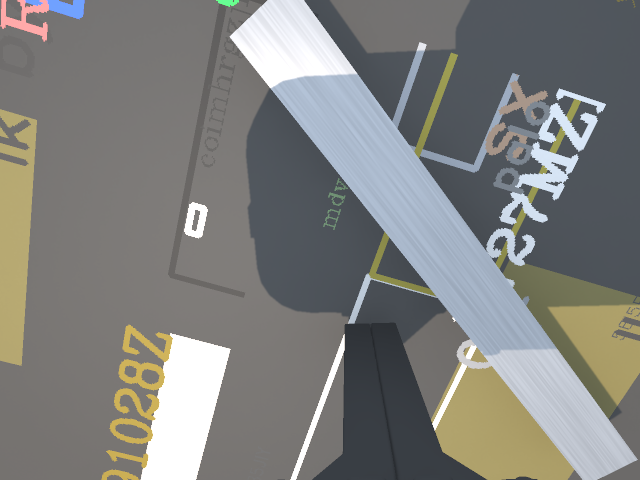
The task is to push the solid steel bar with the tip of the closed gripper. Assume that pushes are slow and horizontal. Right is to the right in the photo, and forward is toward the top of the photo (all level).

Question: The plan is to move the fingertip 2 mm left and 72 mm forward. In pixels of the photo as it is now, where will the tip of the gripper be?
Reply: [373, 89]

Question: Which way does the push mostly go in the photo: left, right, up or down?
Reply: up

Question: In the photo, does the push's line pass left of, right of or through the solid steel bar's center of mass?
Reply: Left of it

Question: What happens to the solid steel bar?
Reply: It slides, and turns clockwise by about 15° (seen from above).
